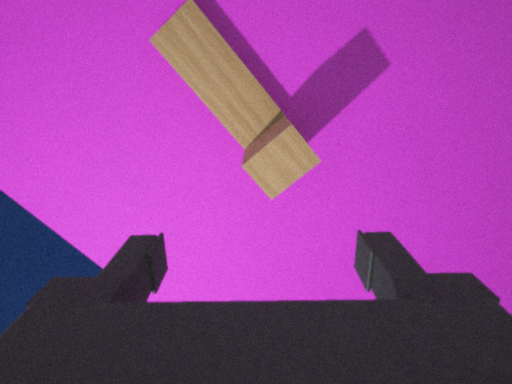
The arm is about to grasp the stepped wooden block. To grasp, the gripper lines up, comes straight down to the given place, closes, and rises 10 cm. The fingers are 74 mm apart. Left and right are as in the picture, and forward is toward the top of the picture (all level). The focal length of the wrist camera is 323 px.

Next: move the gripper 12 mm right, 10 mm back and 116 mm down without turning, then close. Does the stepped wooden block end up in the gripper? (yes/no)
no
